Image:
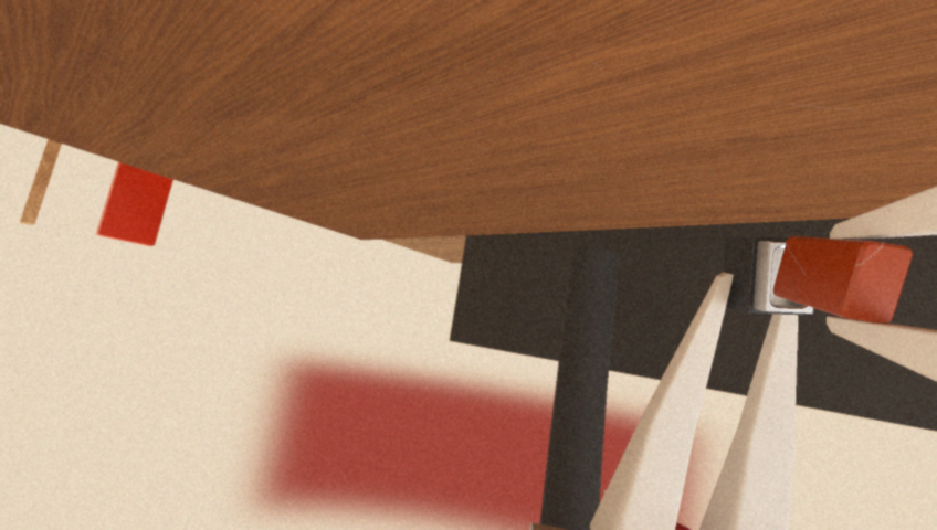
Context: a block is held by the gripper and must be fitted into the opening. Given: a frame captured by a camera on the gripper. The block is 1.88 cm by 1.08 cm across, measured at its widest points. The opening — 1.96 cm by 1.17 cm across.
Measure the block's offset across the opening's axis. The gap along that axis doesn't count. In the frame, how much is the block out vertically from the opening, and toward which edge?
2.9 mm, toward the top edge
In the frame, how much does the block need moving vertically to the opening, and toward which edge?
2.9 mm, toward the bottom edge
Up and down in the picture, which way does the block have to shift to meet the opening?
Down
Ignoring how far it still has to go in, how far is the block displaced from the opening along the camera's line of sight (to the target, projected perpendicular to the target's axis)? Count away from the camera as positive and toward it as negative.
-6.6 mm
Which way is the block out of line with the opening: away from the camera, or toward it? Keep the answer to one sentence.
It is out of line toward the camera.
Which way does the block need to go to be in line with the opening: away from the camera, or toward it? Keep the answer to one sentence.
It needs to go away from the camera.
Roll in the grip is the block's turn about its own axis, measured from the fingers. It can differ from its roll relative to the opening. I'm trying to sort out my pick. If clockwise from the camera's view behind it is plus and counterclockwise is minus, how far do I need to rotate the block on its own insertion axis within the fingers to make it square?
-8.8°
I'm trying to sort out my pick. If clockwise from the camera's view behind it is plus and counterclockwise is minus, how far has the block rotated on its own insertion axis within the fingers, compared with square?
8.8°
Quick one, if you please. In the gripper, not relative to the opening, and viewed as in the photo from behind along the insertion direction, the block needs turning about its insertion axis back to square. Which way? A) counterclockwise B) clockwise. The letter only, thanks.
A
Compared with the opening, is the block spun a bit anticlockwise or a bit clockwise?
clockwise
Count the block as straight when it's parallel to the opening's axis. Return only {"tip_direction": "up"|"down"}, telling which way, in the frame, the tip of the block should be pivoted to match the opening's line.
{"tip_direction": "down"}
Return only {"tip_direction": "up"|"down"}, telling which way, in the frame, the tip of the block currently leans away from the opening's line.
{"tip_direction": "up"}
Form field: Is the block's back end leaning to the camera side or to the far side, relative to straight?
The back end leans 4.4° to the camera side.
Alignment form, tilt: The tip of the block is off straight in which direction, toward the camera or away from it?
The tip is off straight by 4.4° away from the camera.
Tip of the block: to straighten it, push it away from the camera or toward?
Toward
